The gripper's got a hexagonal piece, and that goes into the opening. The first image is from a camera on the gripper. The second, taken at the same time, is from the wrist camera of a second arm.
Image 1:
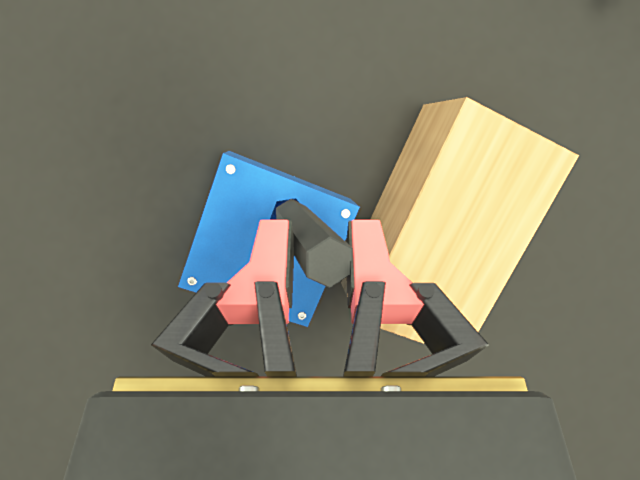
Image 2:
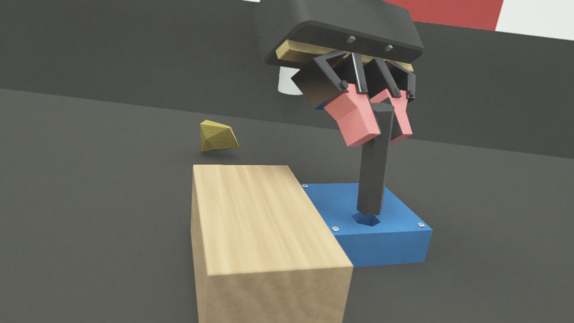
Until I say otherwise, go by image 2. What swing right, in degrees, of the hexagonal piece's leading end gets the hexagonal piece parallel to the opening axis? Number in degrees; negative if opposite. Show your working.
Leading end at (369, 209)
50 mm back along its center line: (377, 135)
If it were straight, that would be at (384, 133)
The difference has a component of 7.1 px left
At about 1.76 px/mm, that's 7.1 / 1.76 = 4.0 mm
Its back end leans asin(4.0 / 50) = 5° that way, so its leading end points right
Answer: -5

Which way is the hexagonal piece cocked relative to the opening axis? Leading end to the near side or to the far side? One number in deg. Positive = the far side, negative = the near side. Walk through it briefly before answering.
Leading end at (369, 209)
50 mm back along its center line: (377, 135)
If it were straight, that would be at (384, 133)
The difference has a component of 2.4 px to the near side
At about 0.47 px/mm, that's 2.4 / 0.47 = 5.1 mm
Its back end leans asin(5.1 / 50) = 6° that way, so its leading end points to the far side
Answer: 6

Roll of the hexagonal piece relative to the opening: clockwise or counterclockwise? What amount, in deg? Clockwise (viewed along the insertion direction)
22 degrees counterclockwise

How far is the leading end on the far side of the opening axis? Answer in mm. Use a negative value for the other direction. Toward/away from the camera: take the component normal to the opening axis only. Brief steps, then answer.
Image 2: leading end at (369, 209), opening at (365, 219)
Image 1: leading end at (291, 215), opening at (288, 216)
Let g be the gap along the axis, d the offset away from image 2's camera, and s the offset to the right in image 2
s ≈ 0.9 mm
In image 2 it looks 6.2 mm out along the axis: 0.89 g + 0.46 d = 6.2
In image 1 it looks 1.2 mm across the axis (right is positive): -0.88 d - 0.47 s = 1.2
Solving: g = 7.9 mm, d = -1.8 mm
Answer: -1.8
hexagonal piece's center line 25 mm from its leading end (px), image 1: (302, 228)
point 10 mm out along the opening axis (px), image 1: (289, 220)
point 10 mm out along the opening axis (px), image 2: (368, 205)
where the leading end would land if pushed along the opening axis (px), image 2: (367, 220)
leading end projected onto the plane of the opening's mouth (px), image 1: (290, 212)
